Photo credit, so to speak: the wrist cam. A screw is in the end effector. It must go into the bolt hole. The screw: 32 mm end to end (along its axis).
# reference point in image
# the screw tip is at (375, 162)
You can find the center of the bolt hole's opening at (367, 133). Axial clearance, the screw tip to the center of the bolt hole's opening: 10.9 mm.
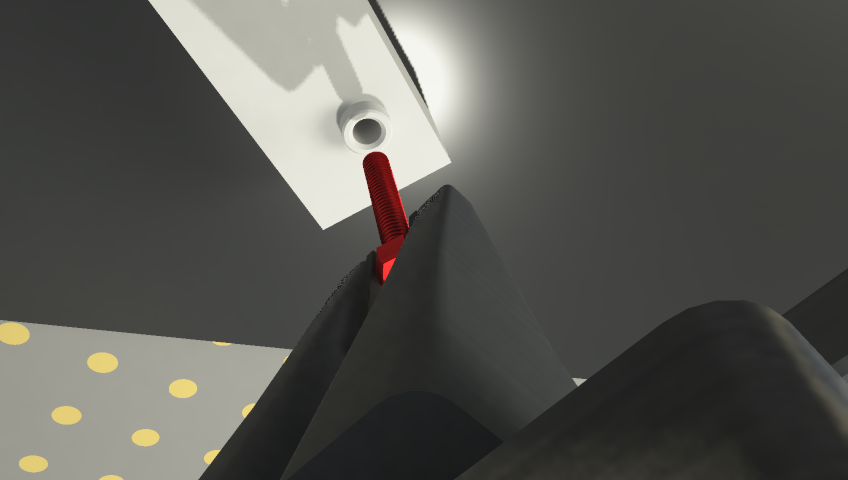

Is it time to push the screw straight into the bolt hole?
Yes. It's lined up and straight, so push it straight in.
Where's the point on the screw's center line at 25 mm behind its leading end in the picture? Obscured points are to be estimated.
(397, 244)
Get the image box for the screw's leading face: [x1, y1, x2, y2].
[362, 150, 388, 173]
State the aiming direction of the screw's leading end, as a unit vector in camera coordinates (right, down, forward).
[-0.19, -0.59, 0.78]
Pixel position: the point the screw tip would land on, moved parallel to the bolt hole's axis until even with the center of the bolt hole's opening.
(367, 133)
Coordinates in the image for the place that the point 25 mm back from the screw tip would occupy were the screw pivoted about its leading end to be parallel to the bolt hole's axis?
(397, 244)
